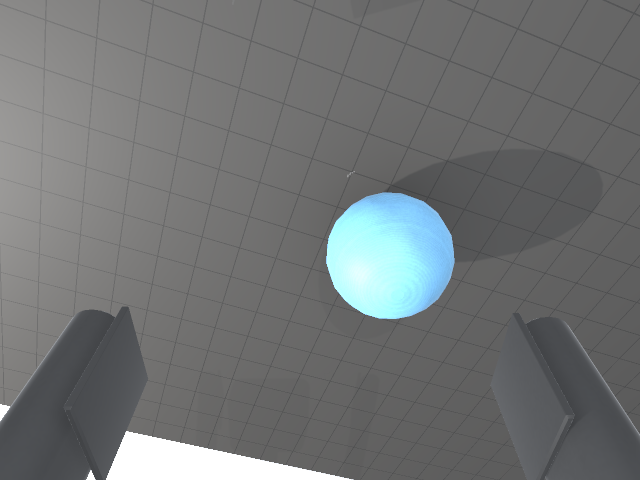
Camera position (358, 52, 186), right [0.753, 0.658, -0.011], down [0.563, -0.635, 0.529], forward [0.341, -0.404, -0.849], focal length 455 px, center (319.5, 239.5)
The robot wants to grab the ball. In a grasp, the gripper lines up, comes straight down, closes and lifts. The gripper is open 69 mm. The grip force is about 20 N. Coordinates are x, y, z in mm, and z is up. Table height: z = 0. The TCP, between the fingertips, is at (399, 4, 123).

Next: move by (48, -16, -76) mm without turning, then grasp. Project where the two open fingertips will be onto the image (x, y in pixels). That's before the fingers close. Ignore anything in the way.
(299, 285) and (479, 288)

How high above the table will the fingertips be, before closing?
47 mm

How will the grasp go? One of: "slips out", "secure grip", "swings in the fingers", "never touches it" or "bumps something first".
slips out

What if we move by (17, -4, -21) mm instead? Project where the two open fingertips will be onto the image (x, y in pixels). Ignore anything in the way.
(222, 323) and (502, 327)

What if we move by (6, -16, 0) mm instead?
(126, 400) and (454, 405)

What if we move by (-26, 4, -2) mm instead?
(20, 250) and (419, 256)
